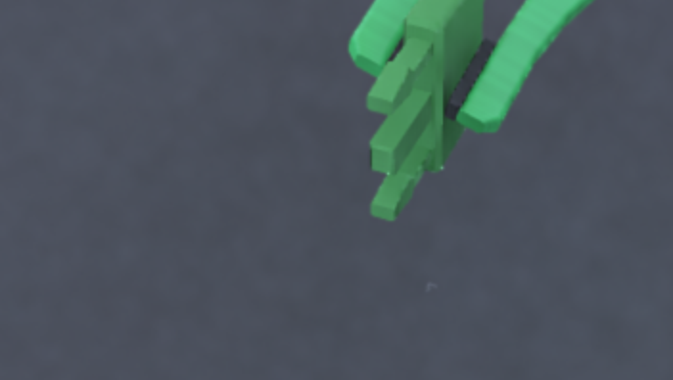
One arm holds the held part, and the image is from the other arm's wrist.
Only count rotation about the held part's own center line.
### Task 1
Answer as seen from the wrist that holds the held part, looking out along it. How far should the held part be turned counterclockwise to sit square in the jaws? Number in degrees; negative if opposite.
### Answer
18
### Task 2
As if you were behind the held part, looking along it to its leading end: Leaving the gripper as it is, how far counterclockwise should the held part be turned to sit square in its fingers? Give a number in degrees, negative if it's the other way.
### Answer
18
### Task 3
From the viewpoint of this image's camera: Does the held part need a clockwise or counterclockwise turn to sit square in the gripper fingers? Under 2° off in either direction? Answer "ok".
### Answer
Clockwise
